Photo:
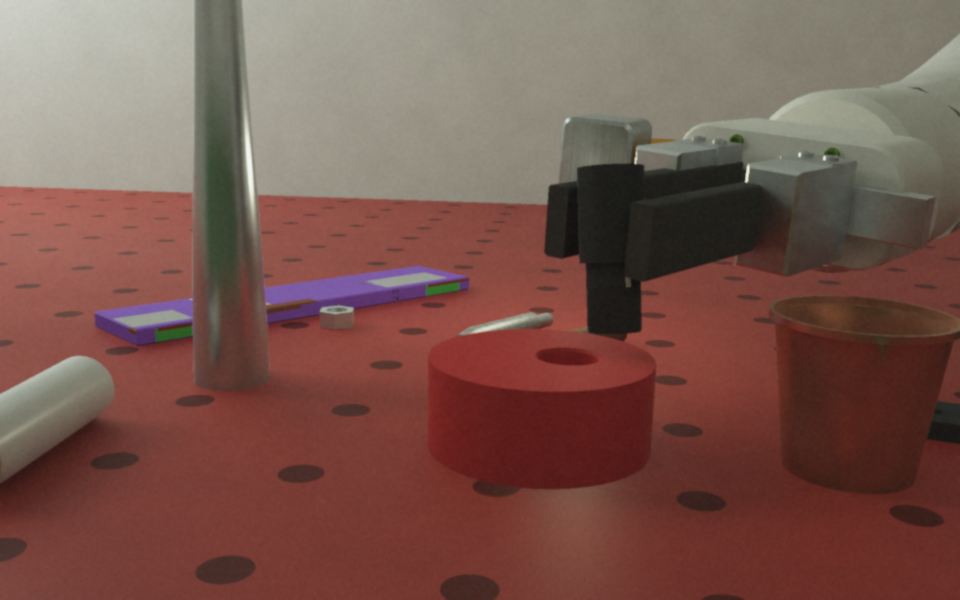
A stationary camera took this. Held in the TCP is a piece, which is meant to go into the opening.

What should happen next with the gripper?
Swing the piece's upper end 4° right and 9° towards the camera, pivoting on its bottom. Move the piece 12.0 mm left and 4.7 mm towards the camera. Then push it straight in.
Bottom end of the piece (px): [614, 331]
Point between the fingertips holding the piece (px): [595, 231]
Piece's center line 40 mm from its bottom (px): [610, 182]
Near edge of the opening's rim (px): [567, 364]
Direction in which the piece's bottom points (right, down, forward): [0.03, 1.00, 0.04]
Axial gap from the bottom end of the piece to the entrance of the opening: 6.1 mm
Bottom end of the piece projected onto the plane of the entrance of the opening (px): [613, 353]
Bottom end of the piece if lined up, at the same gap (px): [569, 333]
